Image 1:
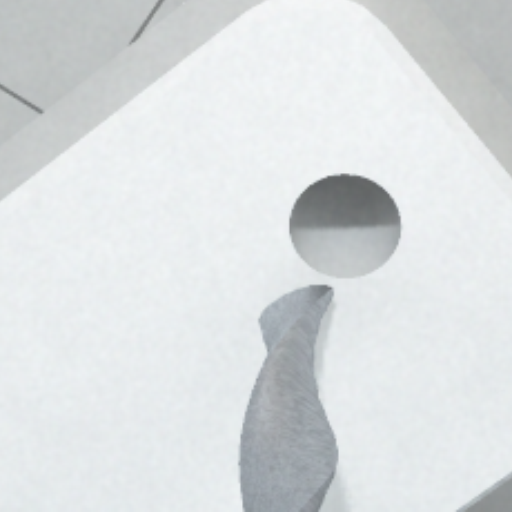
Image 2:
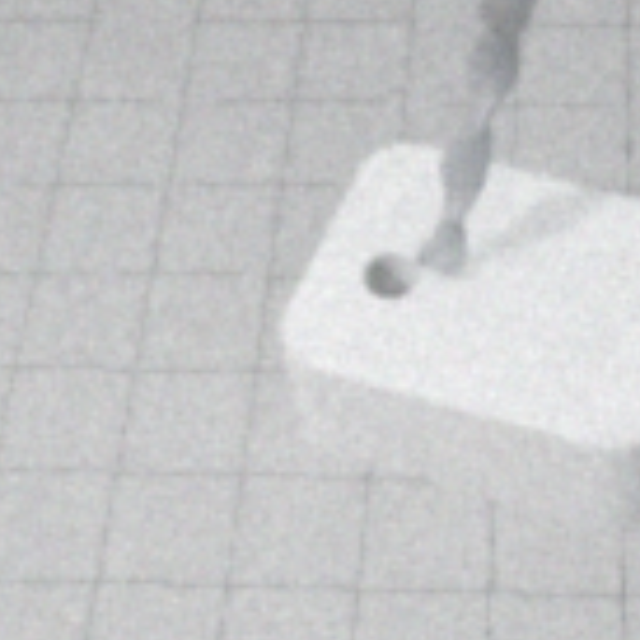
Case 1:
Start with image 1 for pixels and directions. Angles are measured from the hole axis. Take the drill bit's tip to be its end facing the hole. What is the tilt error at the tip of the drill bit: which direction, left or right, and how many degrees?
Left, 2°

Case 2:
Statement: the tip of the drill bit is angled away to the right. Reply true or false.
false

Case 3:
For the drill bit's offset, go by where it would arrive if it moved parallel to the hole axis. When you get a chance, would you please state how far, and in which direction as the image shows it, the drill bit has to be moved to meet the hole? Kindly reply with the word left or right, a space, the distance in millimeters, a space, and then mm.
right 3.7 mm

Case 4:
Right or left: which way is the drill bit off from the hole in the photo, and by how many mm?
Left, 3.7 mm

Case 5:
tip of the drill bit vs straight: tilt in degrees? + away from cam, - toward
-17°

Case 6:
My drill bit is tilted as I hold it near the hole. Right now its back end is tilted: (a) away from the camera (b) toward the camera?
a

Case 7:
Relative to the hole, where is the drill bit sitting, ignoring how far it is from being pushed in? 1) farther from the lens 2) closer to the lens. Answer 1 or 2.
1

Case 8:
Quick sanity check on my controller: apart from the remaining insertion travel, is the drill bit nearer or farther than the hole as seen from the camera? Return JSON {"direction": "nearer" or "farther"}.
{"direction": "farther"}

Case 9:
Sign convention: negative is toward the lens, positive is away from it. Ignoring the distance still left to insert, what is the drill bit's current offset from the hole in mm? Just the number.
6.7
